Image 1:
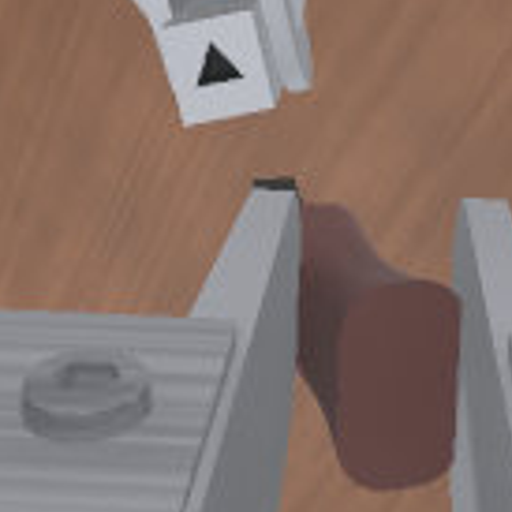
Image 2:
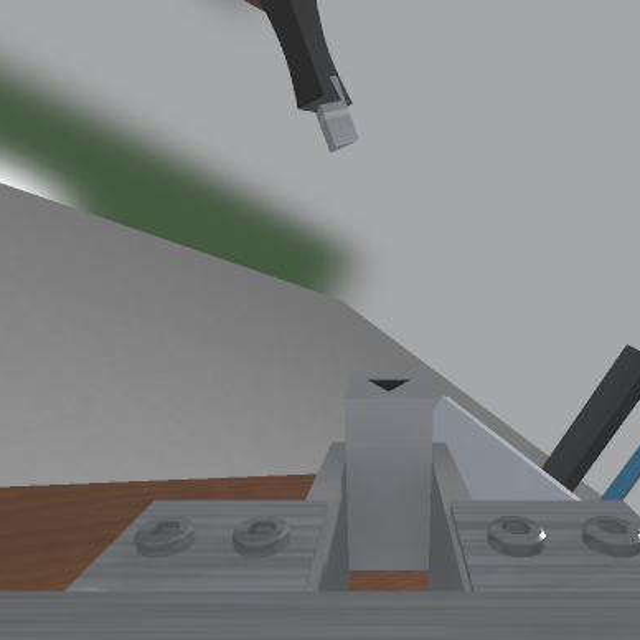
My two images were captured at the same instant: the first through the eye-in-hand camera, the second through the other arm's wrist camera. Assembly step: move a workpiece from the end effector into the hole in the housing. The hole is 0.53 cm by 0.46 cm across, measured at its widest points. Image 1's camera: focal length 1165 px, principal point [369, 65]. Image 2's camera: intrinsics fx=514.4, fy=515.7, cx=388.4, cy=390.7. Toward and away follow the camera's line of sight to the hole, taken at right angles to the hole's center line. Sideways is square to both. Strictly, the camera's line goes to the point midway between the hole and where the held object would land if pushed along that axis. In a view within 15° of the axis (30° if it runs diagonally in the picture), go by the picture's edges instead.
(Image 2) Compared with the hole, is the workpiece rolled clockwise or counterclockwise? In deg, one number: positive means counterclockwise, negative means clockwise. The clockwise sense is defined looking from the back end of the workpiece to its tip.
-14
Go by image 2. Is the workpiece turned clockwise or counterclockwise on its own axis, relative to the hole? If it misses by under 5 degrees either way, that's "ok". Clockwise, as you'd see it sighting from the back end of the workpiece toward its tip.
Clockwise
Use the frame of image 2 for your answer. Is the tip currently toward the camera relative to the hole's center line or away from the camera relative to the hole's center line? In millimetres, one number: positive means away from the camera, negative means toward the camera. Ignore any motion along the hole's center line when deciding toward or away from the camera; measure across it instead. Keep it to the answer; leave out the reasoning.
10.5
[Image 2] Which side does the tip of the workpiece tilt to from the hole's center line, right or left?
Right
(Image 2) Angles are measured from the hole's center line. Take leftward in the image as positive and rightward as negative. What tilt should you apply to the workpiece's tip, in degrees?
20°
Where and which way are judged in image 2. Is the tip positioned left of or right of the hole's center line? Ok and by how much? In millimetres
5.9 mm left
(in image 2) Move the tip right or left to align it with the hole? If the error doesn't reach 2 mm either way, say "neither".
Right
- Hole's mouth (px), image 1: [217, 68]
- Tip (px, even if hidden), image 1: [259, 228]
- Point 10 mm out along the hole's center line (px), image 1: [203, 88]
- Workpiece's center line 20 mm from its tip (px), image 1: [316, 291]
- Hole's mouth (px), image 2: [388, 383]
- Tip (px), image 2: [341, 146]
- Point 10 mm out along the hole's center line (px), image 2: [388, 309]
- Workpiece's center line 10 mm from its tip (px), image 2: [312, 66]
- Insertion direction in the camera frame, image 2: [0.00, 0.95, 0.32]
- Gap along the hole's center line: 30.3 mm
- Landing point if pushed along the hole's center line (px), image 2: [347, 363]
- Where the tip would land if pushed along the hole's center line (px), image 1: [289, 139]
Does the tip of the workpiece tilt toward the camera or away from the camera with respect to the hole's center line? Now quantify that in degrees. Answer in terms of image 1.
14 degrees away
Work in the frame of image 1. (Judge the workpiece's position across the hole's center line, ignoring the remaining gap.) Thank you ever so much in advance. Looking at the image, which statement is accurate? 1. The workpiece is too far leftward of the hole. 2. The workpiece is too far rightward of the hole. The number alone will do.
2
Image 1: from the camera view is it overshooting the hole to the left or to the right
to the right
